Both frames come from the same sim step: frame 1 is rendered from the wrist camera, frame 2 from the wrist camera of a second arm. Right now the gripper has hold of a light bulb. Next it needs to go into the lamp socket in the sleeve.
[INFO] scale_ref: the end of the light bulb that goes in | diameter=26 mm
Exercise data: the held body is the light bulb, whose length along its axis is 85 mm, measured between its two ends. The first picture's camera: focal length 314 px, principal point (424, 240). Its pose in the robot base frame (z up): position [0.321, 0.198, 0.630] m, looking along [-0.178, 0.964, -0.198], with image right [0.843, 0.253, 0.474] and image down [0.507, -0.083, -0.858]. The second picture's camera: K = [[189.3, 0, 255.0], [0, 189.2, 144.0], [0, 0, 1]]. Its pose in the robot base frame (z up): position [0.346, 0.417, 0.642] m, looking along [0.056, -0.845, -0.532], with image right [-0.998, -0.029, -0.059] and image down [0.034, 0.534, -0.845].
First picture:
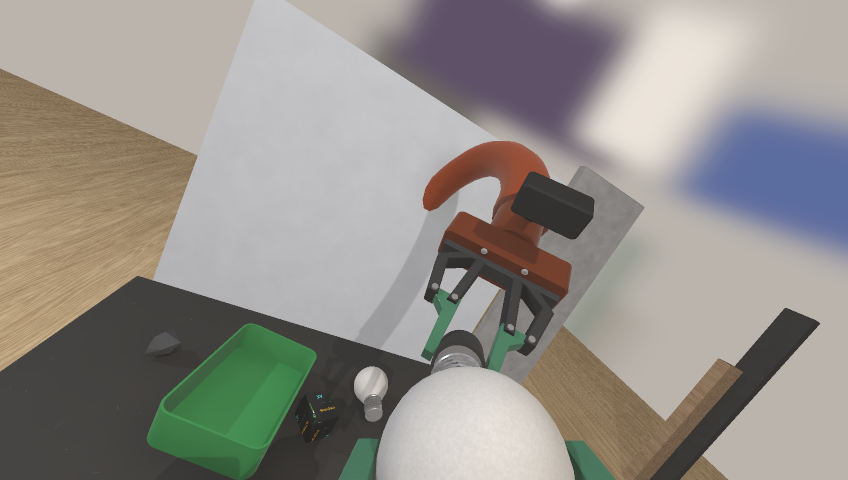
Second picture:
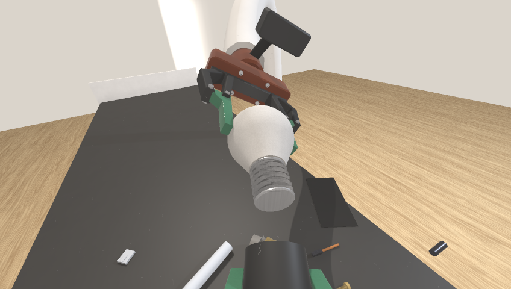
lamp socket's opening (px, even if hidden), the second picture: (275, 251)
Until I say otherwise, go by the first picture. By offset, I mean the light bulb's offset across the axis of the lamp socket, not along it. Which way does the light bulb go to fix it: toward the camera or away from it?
Away from the camera, 4.0 mm.
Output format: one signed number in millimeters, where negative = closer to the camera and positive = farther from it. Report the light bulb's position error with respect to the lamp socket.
-4.0
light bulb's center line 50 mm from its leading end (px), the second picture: (262, 145)
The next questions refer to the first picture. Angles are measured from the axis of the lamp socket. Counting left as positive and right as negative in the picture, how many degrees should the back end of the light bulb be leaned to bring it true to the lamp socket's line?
7°
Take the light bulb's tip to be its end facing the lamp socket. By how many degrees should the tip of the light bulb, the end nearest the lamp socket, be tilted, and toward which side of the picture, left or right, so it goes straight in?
7° to the right
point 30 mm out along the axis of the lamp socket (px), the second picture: (272, 198)
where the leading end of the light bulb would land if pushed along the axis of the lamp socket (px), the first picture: (459, 363)
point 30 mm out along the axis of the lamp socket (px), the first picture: (455, 390)
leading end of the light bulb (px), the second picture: (275, 201)
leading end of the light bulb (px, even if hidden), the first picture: (457, 378)
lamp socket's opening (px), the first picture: (458, 370)
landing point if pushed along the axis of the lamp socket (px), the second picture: (278, 248)
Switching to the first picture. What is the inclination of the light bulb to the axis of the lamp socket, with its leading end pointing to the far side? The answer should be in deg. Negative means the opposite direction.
-6
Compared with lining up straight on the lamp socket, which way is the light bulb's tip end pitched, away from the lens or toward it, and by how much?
Toward the lens, 6°
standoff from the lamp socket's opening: 25.7 mm
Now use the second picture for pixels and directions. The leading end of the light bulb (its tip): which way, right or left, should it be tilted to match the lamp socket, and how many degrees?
Left, 8°
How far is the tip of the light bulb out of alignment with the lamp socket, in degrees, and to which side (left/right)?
8 degrees, right
